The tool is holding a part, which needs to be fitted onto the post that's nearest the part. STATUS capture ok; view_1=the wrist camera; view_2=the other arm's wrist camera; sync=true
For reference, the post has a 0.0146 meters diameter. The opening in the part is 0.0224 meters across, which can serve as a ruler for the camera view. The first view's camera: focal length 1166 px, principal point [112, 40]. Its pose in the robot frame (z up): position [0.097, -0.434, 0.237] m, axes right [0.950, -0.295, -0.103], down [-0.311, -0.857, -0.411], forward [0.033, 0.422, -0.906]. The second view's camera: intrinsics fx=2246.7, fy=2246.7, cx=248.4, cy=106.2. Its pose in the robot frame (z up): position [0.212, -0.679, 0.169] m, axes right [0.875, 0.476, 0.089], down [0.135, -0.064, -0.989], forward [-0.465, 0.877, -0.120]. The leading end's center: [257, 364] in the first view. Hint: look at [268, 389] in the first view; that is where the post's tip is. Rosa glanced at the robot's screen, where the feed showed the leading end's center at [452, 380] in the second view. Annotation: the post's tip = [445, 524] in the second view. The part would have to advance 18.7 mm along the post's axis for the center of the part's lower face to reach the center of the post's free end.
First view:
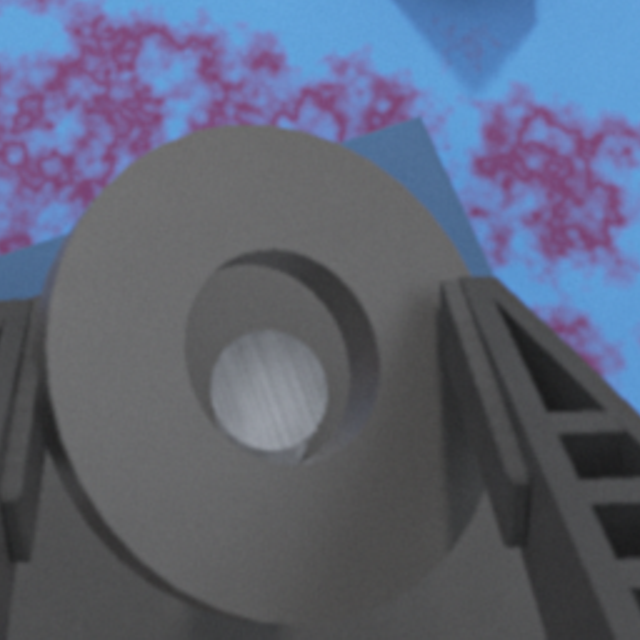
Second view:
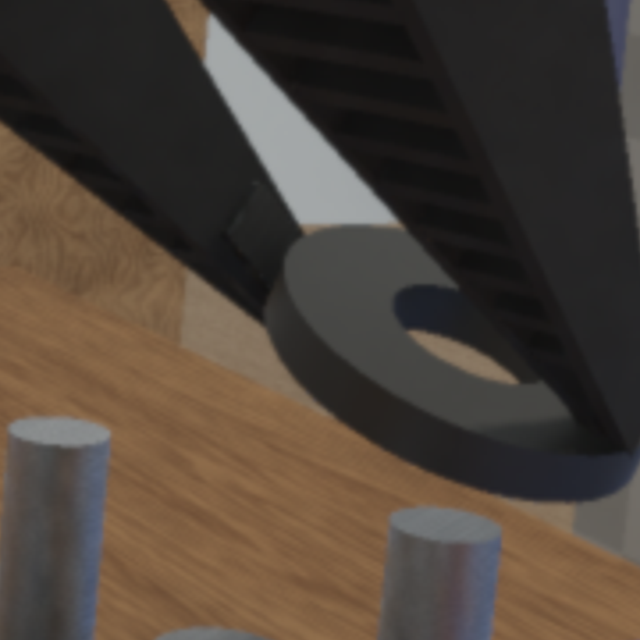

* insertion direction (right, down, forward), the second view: [-0.09, 0.99, 0.12]
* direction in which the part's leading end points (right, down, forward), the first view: [-0.27, 0.41, 0.87]
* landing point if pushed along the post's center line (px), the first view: [256, 387]

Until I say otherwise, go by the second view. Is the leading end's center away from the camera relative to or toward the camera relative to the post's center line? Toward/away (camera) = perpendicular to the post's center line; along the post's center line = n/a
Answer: away

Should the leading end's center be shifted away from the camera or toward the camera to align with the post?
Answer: toward

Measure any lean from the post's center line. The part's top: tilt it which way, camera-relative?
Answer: Away from the camera.

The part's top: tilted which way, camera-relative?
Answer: Toward the camera.

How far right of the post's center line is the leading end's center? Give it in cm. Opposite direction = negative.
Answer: -0.1

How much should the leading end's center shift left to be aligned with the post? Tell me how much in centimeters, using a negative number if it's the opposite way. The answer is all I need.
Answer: -0.1
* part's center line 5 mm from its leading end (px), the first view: [275, 356]

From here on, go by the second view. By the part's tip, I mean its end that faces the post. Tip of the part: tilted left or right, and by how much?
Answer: Left by 17°

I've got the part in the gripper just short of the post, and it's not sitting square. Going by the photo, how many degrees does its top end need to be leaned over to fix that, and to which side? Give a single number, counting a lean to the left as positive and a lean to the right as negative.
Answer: 17°
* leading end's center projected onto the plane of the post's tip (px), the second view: [437, 521]
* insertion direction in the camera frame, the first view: [0.10, 0.41, 0.91]
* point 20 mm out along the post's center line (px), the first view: [272, 363]
